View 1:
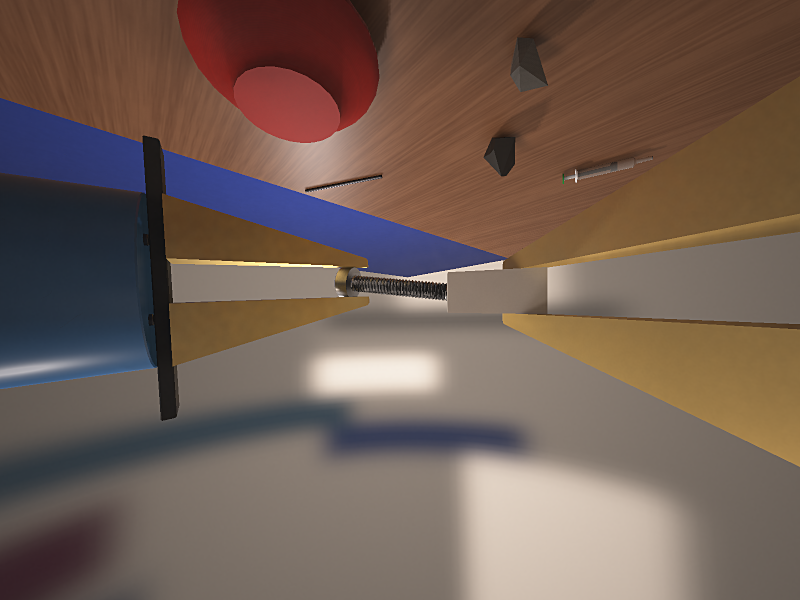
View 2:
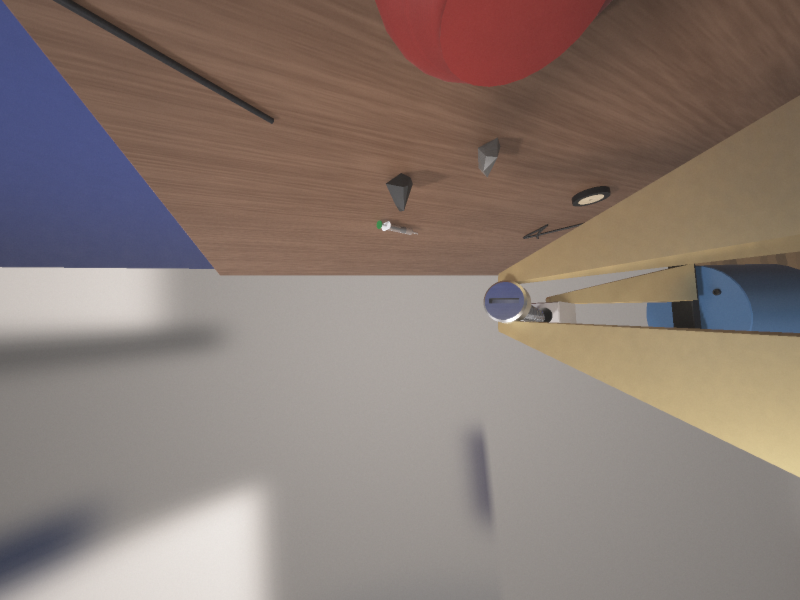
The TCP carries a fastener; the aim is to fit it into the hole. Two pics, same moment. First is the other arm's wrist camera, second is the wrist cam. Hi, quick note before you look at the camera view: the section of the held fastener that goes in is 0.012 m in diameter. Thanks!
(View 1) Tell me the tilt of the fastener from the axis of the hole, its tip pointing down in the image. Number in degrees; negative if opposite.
+6

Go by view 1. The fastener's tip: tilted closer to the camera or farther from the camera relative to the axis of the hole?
Farther

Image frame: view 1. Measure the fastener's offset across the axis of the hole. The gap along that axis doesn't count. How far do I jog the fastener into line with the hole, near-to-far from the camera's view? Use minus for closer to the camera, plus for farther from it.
-4.0 mm

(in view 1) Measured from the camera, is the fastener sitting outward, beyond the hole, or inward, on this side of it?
Outward

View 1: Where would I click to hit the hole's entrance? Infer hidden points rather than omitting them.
[451, 290]

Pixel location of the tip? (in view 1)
[448, 292]

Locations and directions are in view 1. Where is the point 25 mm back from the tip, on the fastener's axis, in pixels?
[411, 288]

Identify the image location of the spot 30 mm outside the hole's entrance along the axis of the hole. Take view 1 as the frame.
[407, 291]

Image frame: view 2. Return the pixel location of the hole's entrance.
[543, 315]

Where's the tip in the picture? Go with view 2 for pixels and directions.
[536, 317]

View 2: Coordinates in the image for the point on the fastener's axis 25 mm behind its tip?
[528, 313]

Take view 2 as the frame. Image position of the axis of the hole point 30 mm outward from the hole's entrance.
[529, 315]

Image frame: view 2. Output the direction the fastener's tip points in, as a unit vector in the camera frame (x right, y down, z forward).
[0.61, 0.15, 0.78]

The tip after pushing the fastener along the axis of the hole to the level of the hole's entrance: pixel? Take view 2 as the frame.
[537, 317]

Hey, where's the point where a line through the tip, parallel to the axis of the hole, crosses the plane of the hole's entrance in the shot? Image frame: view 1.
[453, 292]

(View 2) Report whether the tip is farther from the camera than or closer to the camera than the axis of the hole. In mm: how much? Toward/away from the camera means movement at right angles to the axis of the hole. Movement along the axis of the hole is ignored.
4.0 mm farther

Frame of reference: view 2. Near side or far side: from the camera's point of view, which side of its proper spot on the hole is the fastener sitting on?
Far side
